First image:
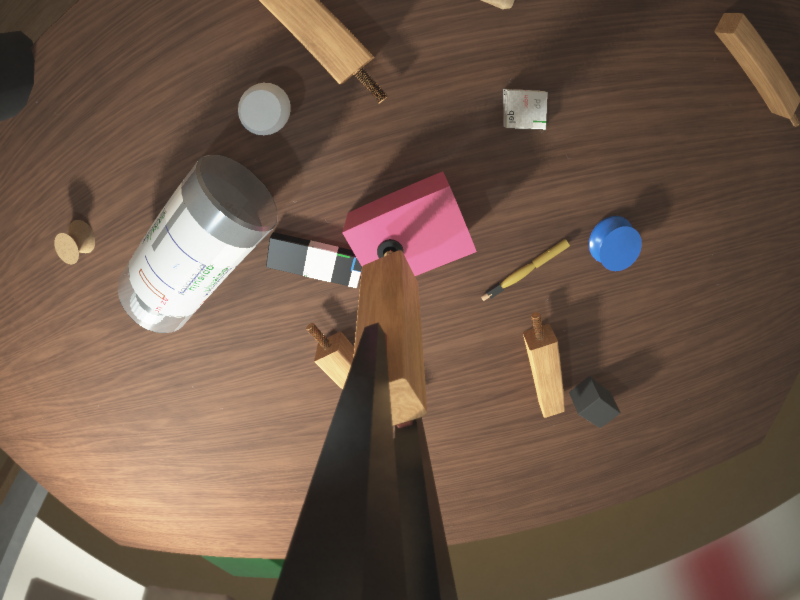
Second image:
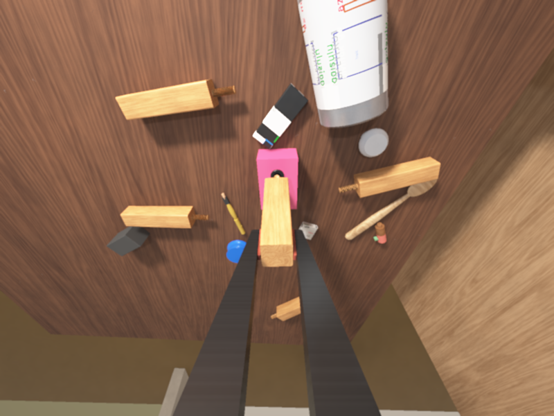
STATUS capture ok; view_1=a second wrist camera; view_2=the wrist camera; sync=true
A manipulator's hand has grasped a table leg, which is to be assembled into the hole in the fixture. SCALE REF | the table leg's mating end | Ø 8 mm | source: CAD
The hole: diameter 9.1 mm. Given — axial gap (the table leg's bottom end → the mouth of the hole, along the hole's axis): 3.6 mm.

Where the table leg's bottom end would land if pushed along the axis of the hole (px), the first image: (390, 253)
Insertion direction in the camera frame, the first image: [0.00, -0.58, 0.82]
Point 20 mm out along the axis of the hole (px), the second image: (277, 184)
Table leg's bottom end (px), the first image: (390, 256)

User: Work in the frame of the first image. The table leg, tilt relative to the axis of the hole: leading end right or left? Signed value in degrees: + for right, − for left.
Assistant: 0
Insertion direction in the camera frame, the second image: [0.00, -0.58, 0.82]
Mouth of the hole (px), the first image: (390, 252)
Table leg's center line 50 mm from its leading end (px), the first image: (390, 301)
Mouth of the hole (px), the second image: (277, 176)
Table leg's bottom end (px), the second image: (276, 177)

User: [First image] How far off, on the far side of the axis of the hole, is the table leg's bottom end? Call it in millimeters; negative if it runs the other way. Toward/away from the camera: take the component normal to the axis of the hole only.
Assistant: 0

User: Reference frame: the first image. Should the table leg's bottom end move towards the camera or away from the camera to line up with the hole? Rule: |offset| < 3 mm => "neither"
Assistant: neither
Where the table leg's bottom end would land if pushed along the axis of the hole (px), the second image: (276, 176)
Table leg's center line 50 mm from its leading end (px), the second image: (276, 201)
